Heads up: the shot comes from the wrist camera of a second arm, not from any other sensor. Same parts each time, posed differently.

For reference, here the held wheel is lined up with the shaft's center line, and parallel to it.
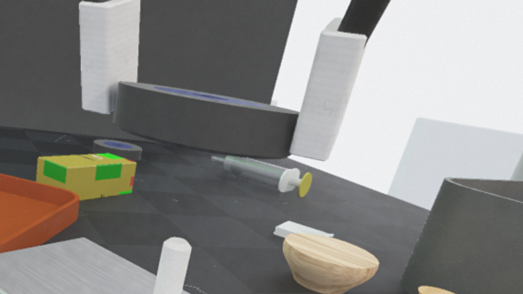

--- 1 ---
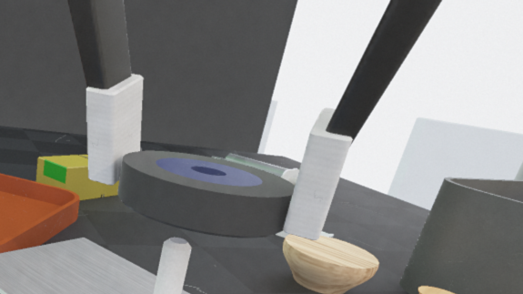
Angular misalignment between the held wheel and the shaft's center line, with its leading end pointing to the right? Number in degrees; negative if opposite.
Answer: 0
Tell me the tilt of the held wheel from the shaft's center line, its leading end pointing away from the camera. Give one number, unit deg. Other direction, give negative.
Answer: 0
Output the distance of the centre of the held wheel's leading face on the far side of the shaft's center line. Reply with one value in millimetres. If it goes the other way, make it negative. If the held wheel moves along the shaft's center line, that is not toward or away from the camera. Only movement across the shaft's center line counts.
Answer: 1.1

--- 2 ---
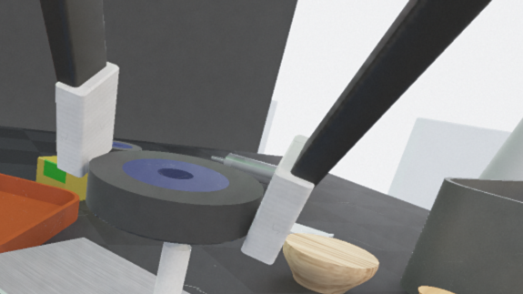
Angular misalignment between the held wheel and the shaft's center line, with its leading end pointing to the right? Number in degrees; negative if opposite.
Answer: 1
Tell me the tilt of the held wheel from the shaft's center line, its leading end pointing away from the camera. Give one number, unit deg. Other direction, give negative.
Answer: 4

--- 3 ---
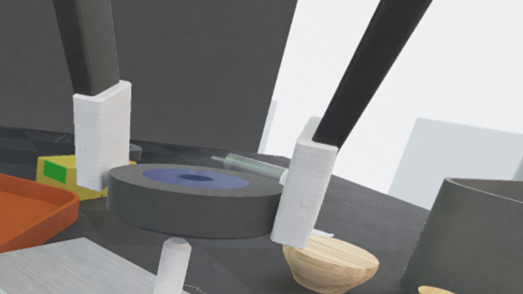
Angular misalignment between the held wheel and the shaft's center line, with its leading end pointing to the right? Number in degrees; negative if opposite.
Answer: 5
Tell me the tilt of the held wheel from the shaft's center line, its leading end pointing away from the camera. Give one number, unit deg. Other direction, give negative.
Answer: -2
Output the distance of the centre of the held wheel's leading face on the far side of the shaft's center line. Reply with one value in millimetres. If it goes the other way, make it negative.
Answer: -0.8
